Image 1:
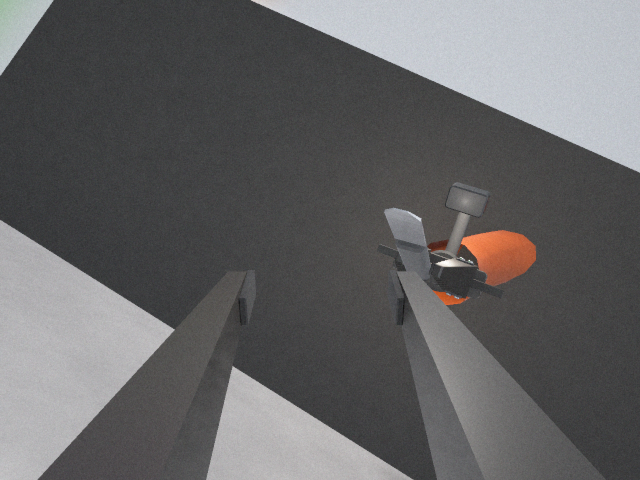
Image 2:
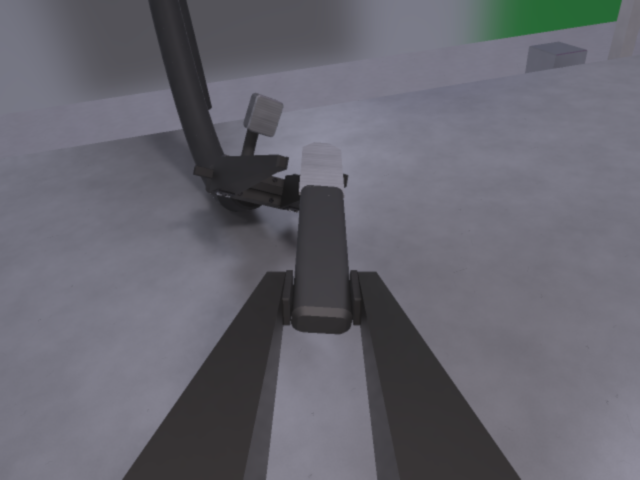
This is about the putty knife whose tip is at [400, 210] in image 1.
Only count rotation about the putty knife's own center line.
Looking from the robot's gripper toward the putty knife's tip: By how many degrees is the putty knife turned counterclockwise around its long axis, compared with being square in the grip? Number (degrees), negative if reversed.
-5
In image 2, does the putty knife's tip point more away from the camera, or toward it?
away
